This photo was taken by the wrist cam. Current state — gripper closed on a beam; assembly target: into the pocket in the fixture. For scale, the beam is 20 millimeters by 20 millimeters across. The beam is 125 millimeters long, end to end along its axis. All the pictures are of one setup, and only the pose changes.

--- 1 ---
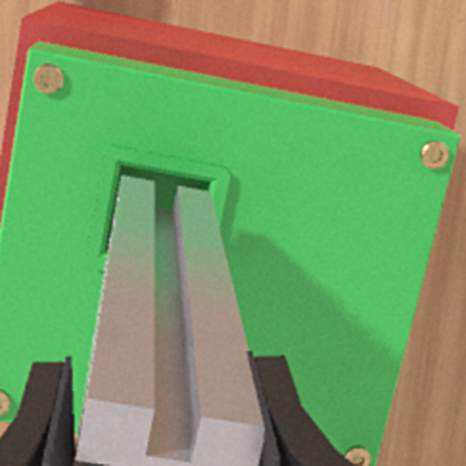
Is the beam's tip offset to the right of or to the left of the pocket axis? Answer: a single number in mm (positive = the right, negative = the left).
0

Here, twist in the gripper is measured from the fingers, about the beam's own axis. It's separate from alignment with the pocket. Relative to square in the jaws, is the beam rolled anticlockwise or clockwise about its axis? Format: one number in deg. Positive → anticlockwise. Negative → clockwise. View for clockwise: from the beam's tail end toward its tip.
-12

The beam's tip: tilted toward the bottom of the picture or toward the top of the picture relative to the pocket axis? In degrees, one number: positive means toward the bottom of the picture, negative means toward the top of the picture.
0

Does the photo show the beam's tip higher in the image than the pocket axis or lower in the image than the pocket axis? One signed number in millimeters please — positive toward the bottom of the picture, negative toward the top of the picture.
0
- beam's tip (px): (157, 226)

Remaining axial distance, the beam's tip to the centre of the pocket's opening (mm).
Unclear from nearly end-on: probably 0 to 24 mm. A side view would settle it.

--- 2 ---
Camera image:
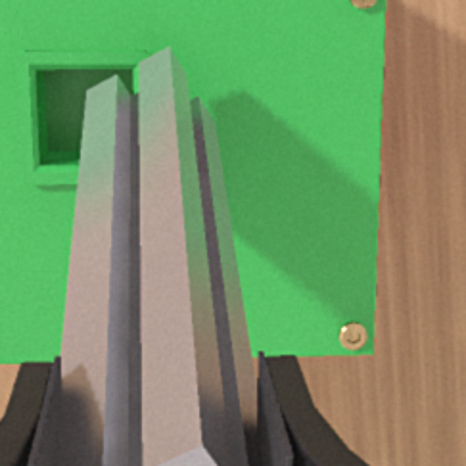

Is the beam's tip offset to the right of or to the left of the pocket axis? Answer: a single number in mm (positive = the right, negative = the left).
14

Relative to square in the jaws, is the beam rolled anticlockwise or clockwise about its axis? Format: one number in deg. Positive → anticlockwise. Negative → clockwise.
29

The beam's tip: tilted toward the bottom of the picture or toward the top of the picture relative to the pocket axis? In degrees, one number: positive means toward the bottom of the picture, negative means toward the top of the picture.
-16

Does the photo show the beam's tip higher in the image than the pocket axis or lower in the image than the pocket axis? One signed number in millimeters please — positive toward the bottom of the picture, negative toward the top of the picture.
-3
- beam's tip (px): (151, 107)

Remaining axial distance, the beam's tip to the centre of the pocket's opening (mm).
Unclear from nearly end-on: probably 0 to 20 mm. A side view would settle it.

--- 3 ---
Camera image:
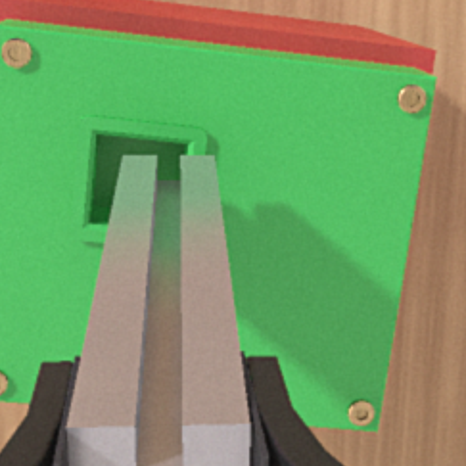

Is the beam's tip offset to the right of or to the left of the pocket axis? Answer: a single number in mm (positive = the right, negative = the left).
7

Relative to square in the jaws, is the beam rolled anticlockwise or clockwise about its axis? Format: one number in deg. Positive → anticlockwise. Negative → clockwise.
0

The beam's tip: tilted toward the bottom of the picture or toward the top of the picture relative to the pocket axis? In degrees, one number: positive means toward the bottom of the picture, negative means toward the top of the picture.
-4

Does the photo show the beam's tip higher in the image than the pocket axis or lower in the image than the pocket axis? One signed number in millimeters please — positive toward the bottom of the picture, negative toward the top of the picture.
1
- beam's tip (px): (169, 199)

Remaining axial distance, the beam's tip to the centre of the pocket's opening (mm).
Unclear from nearly end-on: probably 0 to 25 mm. A side view would settle it.

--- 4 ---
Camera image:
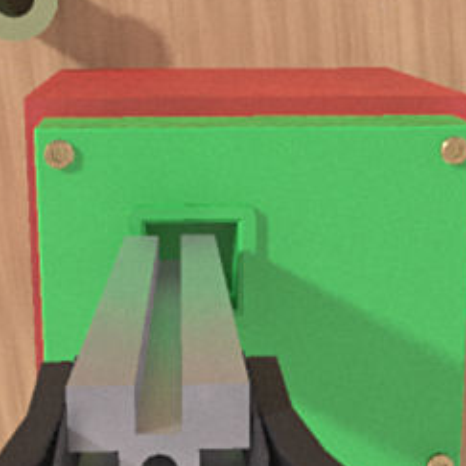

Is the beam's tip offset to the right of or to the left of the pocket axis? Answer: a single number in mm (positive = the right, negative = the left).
-5

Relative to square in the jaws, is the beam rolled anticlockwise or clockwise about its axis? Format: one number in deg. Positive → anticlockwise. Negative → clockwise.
0

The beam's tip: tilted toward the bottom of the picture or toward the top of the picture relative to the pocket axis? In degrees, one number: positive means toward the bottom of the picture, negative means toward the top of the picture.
5

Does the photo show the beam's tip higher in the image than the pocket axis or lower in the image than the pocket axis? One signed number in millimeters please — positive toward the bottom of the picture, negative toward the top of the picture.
1
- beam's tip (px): (170, 279)

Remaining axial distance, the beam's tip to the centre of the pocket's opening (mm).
Unclear from nearly end-on: probably 0 to 21 mm. A side view would settle it.
